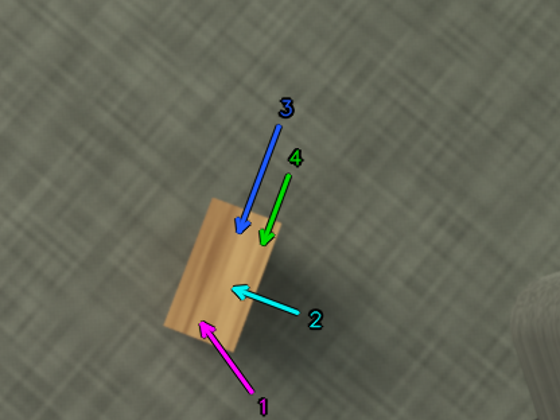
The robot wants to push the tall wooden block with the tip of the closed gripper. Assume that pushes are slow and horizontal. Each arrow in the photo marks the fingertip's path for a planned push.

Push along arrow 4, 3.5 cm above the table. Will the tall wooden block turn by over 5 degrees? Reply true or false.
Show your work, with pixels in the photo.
The push goes from (288, 175) to (263, 243).
In the photo, it goes mostly down.
The center of mass is at (220, 279).
The push's line passes right of the center of mass.
Pushing down, right of the center of mass, turns it clockwise.
Answer: true
